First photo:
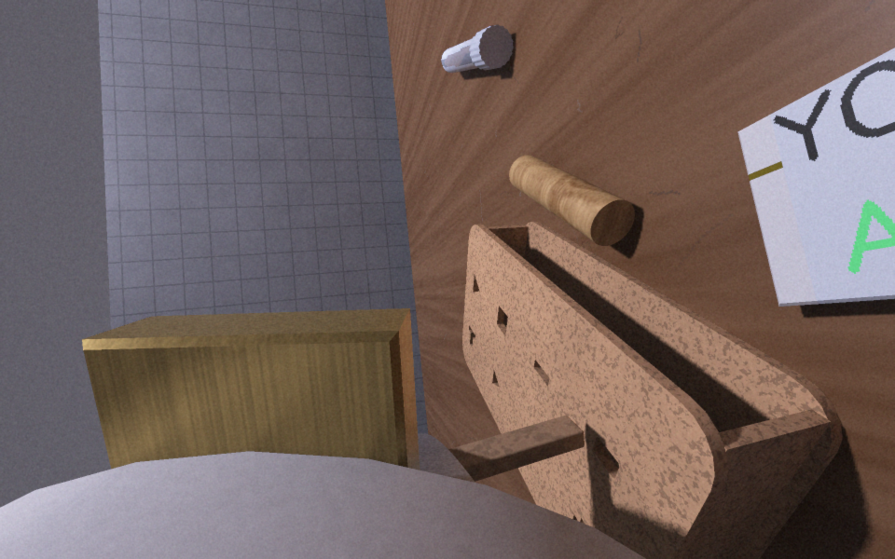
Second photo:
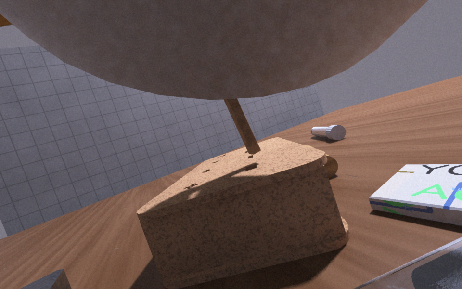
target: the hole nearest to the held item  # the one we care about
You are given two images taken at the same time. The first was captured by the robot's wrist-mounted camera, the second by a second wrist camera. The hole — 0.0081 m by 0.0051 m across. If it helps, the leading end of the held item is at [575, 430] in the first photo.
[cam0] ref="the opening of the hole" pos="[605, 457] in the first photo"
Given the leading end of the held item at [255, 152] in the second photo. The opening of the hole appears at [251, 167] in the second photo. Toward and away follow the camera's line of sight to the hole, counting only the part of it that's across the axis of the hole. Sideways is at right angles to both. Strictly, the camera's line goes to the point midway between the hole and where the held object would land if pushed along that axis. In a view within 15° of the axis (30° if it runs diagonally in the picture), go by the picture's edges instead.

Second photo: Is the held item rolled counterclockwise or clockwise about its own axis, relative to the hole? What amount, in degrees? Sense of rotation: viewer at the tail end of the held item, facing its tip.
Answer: Counterclockwise, 16°
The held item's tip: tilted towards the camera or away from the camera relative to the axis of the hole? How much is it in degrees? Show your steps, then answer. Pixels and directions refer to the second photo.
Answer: If it were straight, the held item would be seen about 82° from end-on
It's seen about 82° from end-on
Its tail end leans 82 - 82 = 0°
Answer: 0°
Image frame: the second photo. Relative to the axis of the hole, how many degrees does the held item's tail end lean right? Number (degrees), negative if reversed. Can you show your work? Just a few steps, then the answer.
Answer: Tip at [255, 152]
20 mm back along its center line: [236, 113]
If it were straight, that would be at [241, 111]
The difference has a component of 4.8 px left
At about 2.18 px/mm, that's 4.8 / 2.18 = 2.2 mm
Its tail end leans asin(2.2 / 20) = 6° that way, so its tip points right
Answer: -6
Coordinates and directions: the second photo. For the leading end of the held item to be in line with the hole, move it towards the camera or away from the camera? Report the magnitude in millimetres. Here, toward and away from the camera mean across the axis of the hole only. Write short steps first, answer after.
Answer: The second photo: tip at [255, 152], hole at [251, 167]
The first photo: tip at [575, 430], hole at [605, 457]
Let g be the gap along the axis, d the offset away from the second photo's camera, and s the offset to the right in the second photo
s ≈ 3.8 mm
In the second photo it looks 5.9 mm out along the axis: 0.98 g + 0.2 d = 5.9
In the first photo it looks -6.9 mm across the axis (down is positive): -0.83 d - 0.55 s = -6.9
Solving: g = 4.8 mm, d = 5.8 mm
Answer: Towards, 5.8 mm
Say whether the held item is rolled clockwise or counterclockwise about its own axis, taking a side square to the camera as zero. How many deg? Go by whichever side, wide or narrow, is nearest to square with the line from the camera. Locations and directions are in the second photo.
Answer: Unclear from this view: somewhere between 9° counterclockwise and 39° counterclockwise. I'd look again from closer, or from another side.
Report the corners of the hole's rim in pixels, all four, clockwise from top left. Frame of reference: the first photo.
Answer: [596, 435], [620, 464], [614, 480], [592, 450]
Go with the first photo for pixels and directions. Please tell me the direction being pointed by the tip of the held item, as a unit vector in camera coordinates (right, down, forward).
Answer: [0.96, -0.18, 0.20]
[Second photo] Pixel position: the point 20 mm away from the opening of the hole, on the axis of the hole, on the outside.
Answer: [236, 123]
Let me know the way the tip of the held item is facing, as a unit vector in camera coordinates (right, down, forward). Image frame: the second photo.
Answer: [0.42, 0.90, 0.04]
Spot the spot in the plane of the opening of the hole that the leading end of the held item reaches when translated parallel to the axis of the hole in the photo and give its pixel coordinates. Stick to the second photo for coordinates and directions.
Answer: [258, 162]
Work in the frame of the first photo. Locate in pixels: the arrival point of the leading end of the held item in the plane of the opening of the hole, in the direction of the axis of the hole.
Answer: [593, 426]
